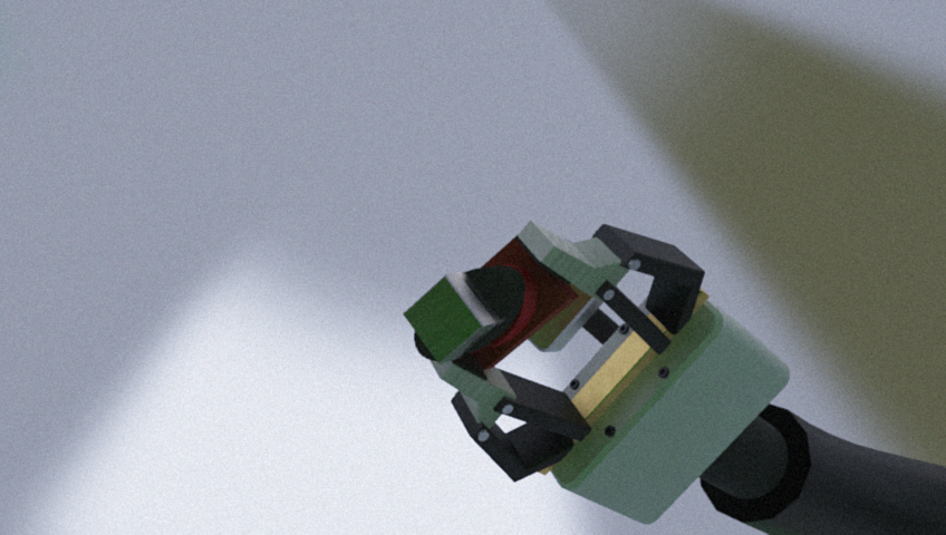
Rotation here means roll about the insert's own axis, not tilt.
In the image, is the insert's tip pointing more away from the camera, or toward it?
Toward

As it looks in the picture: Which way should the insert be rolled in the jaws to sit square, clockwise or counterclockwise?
Counterclockwise

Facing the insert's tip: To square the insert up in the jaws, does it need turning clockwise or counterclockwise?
Counterclockwise

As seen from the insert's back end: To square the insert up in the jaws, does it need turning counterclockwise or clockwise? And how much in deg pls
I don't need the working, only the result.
Clockwise, 10°
